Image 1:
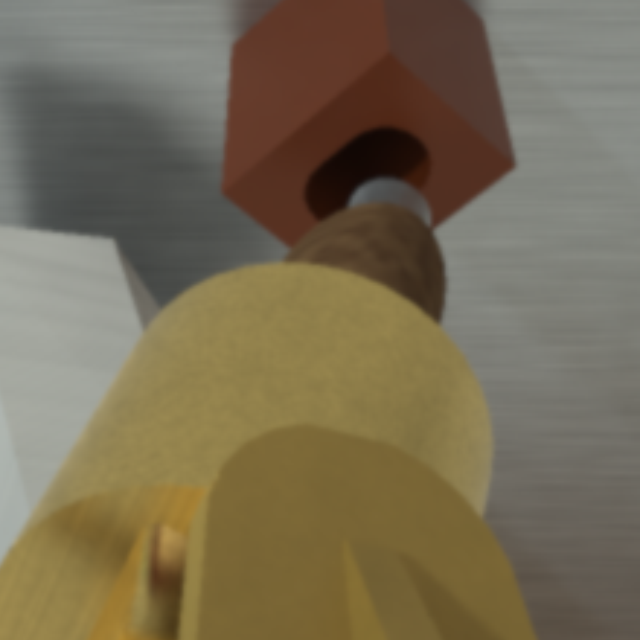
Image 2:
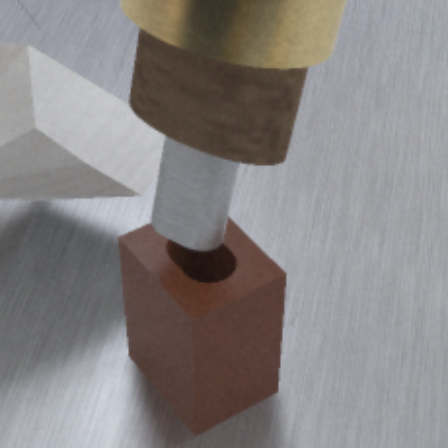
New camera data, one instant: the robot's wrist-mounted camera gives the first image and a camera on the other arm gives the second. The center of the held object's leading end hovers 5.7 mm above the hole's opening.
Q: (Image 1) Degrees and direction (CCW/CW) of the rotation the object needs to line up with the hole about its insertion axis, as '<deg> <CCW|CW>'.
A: 23 CW
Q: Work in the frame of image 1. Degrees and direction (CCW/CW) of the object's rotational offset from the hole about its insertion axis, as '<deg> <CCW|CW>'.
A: 23 CCW
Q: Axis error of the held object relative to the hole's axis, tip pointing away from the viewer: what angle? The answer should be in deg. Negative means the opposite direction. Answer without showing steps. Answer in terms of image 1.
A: +9
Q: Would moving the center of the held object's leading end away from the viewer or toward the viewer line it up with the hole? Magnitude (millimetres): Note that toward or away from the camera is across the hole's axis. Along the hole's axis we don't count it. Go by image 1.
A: toward, 2.3 mm
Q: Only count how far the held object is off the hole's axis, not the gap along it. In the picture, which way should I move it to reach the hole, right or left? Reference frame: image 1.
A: left
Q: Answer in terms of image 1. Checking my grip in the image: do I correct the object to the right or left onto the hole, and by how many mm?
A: Left, 0.9 mm
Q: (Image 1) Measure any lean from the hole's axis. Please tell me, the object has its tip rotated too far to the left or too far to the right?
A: Too far to the right.
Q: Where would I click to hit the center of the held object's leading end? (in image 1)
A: (380, 231)
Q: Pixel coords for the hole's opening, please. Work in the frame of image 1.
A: (367, 180)
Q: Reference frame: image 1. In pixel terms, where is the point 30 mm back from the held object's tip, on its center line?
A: (313, 401)
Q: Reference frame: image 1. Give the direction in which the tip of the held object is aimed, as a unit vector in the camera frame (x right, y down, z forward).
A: [0.28, -0.42, 0.86]
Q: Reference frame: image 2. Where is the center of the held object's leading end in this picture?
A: (186, 232)
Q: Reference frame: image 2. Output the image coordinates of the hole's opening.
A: (201, 255)
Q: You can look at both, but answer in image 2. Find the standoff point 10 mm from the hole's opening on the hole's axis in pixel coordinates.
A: (200, 209)
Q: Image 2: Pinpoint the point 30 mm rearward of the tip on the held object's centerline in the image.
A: (220, 58)
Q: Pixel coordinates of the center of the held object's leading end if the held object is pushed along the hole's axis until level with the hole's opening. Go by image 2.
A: (186, 258)
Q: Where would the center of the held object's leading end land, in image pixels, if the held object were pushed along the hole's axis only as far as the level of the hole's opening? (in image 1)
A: (377, 198)
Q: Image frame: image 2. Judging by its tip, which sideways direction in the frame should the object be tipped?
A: Right
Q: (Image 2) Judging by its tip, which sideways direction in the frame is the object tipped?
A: Left
